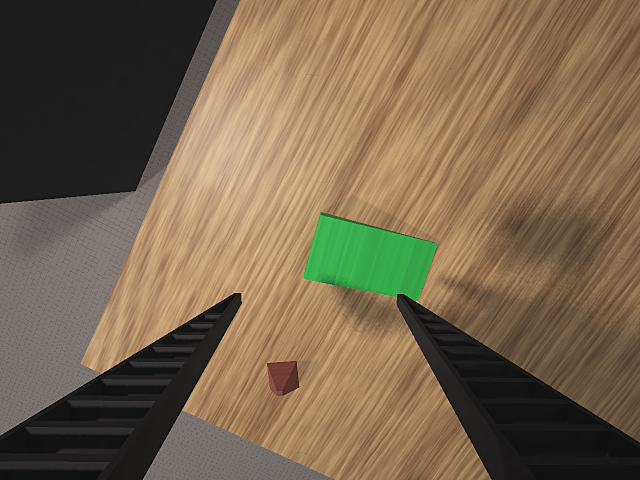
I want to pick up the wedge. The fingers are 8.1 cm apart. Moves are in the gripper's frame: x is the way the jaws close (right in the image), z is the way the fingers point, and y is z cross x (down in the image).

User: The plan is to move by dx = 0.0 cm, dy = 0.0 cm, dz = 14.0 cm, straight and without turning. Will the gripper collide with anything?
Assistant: Yes

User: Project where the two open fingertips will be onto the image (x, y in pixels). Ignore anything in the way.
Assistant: [276, 242] and [362, 243]

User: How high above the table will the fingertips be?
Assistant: -0.8 cm
